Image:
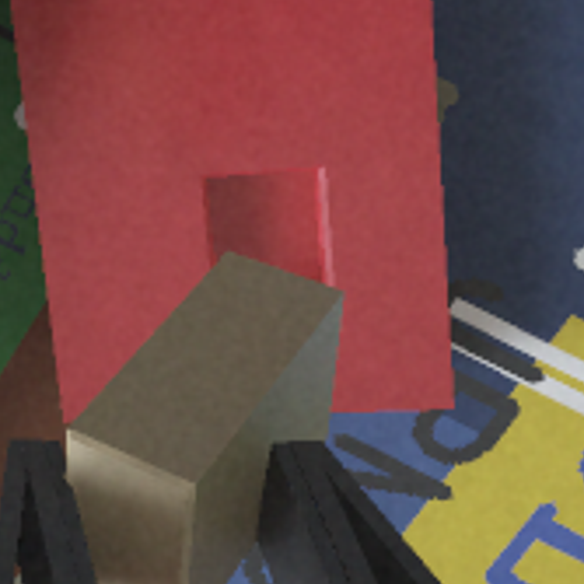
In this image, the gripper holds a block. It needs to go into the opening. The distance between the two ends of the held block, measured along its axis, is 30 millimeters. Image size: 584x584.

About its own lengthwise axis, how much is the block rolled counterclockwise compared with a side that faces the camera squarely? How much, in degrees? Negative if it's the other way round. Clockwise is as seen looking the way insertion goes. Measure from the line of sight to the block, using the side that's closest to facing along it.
24.2

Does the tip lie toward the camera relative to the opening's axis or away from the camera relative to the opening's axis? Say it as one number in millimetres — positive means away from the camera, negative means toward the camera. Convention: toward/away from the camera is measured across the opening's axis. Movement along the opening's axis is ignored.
-7

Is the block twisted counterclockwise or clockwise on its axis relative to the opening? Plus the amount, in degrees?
9.6° clockwise

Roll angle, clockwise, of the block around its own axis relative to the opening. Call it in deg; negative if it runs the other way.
9.6

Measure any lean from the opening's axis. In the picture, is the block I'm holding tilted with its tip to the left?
No

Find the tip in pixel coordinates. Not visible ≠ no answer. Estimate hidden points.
(279, 341)

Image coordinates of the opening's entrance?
(268, 246)

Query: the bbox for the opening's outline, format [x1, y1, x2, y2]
[207, 172, 330, 318]

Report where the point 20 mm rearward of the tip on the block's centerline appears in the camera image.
(181, 465)

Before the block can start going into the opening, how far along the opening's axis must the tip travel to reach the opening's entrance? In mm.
31 mm

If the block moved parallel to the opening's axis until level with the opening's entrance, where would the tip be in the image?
(243, 193)

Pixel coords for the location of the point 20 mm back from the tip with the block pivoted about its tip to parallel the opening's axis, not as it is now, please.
(311, 475)

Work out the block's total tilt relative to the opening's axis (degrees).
29.3
